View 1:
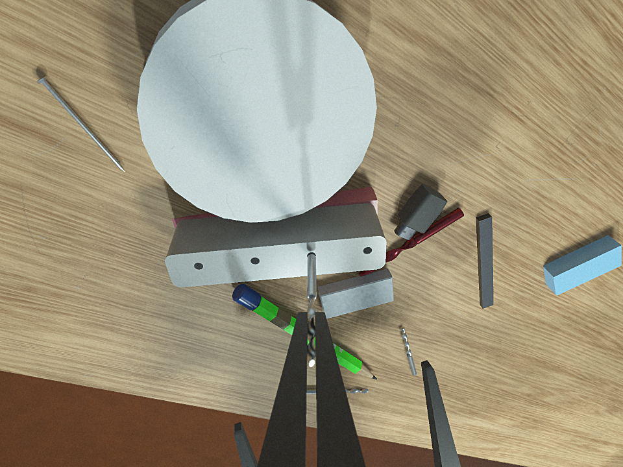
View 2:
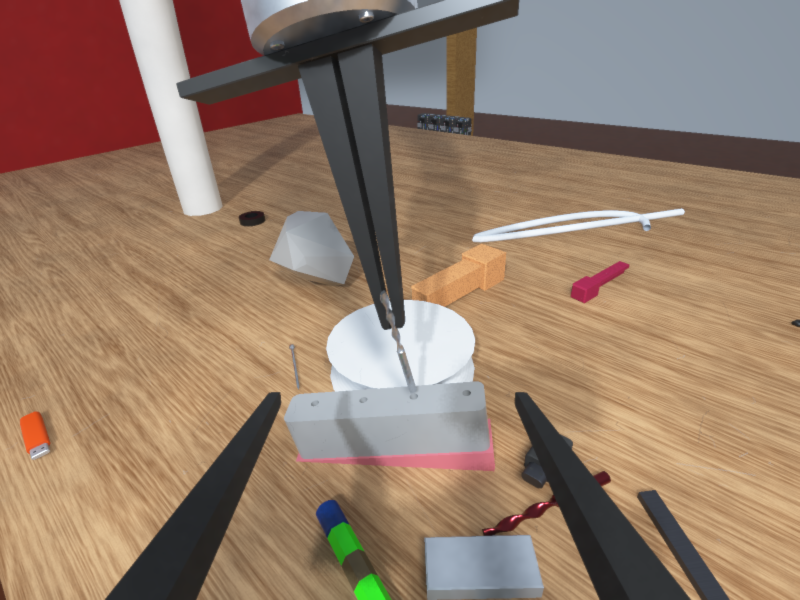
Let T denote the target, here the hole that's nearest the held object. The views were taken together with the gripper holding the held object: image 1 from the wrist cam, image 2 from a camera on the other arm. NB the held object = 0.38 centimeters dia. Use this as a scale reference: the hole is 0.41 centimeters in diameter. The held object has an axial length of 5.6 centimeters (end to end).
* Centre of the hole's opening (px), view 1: (311, 255)
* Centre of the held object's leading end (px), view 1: (311, 257)
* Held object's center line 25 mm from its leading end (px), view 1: (311, 297)
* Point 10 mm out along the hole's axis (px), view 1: (312, 270)
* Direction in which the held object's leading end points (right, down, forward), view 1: [0.00, -0.58, 0.81]
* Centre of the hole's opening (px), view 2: (413, 396)
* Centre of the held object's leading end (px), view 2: (413, 390)
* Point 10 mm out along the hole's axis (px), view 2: (410, 381)
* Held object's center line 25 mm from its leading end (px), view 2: (400, 350)
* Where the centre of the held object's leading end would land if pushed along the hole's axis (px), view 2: (414, 394)
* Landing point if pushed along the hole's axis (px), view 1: (311, 253)
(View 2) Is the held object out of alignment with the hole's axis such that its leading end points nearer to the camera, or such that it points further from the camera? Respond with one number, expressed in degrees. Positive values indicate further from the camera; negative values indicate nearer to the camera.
-1
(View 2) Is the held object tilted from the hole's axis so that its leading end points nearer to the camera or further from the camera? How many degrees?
1 degree nearer
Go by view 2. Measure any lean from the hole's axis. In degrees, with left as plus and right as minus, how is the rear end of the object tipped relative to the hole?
+4°
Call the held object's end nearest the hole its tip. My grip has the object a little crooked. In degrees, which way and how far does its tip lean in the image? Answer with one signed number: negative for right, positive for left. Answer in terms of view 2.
-4°
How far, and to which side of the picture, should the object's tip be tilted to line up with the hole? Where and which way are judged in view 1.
4° to the left
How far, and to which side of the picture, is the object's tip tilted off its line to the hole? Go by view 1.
4° to the right
